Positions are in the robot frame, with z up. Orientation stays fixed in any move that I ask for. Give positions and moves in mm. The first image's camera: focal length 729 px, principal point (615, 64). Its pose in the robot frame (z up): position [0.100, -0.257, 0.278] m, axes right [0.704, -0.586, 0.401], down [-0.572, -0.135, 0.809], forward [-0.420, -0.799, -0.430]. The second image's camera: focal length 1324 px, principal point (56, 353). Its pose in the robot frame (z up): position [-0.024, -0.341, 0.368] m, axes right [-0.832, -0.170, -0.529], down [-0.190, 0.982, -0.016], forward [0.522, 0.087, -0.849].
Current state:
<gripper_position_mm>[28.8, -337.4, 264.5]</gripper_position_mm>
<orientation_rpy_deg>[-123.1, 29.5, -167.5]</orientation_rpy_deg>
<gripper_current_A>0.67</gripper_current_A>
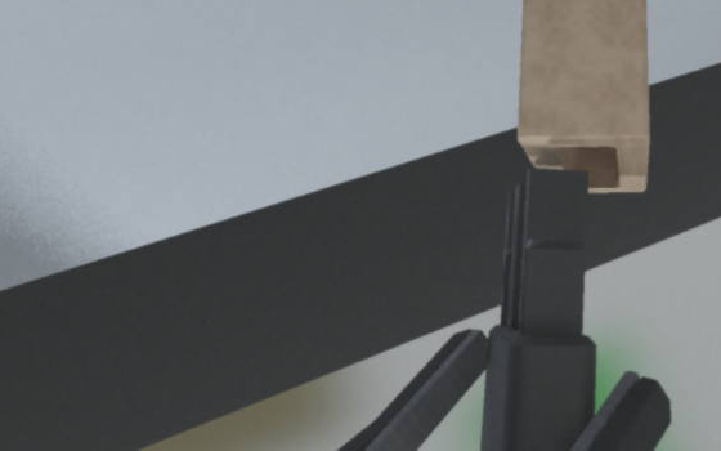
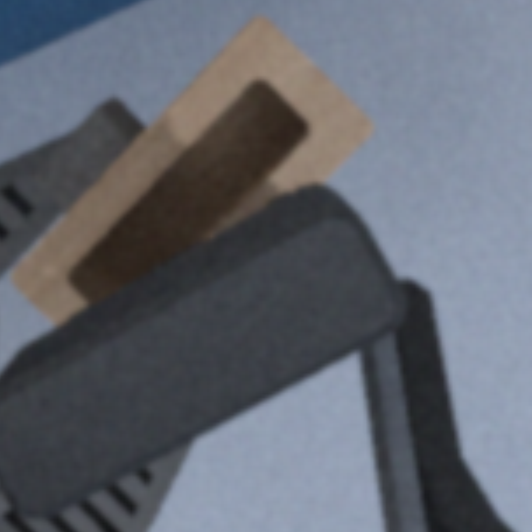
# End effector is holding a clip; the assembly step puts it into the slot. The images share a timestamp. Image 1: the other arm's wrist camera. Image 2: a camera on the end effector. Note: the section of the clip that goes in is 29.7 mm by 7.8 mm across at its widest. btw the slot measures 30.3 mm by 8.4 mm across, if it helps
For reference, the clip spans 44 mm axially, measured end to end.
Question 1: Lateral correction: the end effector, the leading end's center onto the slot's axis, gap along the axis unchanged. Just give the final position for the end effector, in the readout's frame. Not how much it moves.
[30.8, -345.0, 266.6]
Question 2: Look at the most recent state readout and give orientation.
[-123.1, 29.5, -167.5]
